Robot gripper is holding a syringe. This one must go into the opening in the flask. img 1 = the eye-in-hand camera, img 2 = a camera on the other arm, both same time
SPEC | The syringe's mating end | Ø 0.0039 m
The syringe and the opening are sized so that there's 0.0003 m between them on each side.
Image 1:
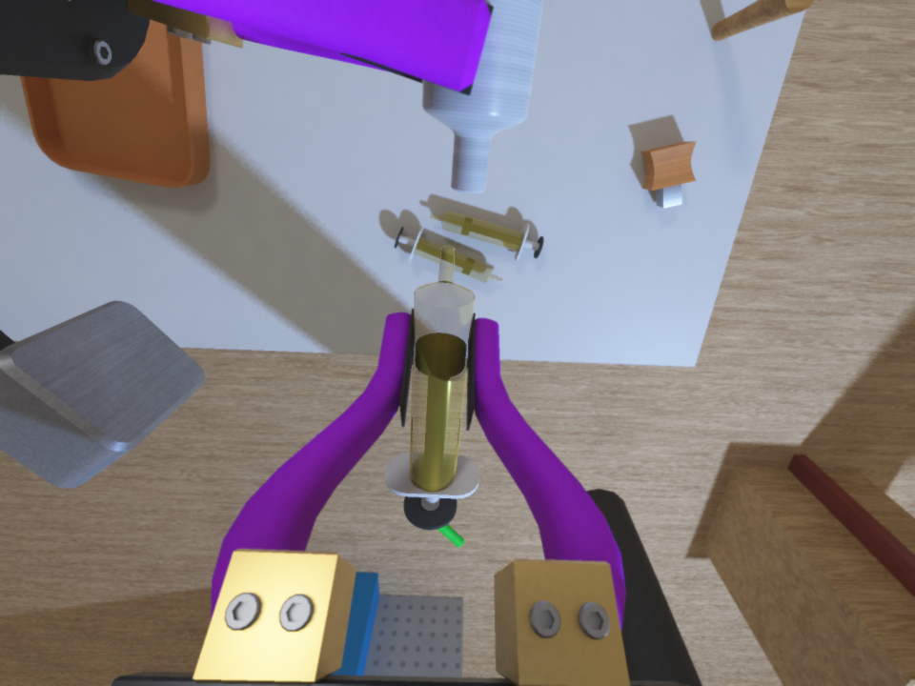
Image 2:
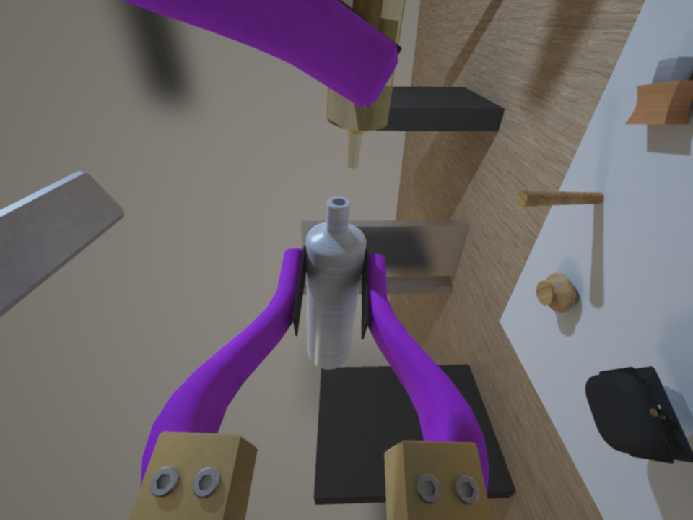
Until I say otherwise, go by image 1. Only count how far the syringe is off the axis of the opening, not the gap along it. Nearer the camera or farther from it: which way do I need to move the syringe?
Nearer the camera.
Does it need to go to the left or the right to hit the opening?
right
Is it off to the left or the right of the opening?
left
